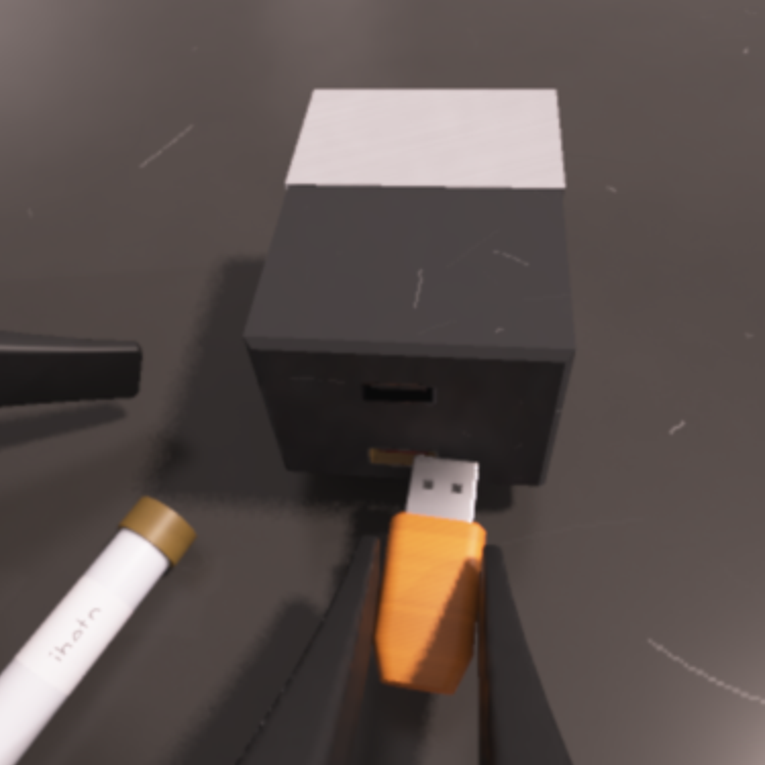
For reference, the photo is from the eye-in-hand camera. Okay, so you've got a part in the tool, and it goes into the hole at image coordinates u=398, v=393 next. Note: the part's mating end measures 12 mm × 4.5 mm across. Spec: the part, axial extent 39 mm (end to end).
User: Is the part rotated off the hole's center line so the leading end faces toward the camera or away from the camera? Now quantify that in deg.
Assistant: Toward, 6°
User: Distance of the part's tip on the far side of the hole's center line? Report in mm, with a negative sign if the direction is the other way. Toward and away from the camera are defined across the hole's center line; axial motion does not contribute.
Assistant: 19
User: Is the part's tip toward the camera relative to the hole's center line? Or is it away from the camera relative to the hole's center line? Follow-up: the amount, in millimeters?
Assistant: Away, 19 mm
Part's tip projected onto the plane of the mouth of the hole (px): [446, 455]
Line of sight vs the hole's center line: 54°
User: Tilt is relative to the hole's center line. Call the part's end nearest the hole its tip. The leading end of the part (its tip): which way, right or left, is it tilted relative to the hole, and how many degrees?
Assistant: Right, 4°
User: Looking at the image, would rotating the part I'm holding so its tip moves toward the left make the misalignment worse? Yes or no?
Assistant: No
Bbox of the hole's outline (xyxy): [362, 383, 433, 403]
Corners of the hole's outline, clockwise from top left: [362, 383], [433, 386], [433, 403], [364, 399]
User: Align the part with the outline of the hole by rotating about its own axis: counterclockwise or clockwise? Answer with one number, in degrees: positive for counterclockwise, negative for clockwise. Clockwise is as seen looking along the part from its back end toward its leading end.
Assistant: 1
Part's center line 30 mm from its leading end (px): [424, 626]
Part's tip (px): [446, 463]
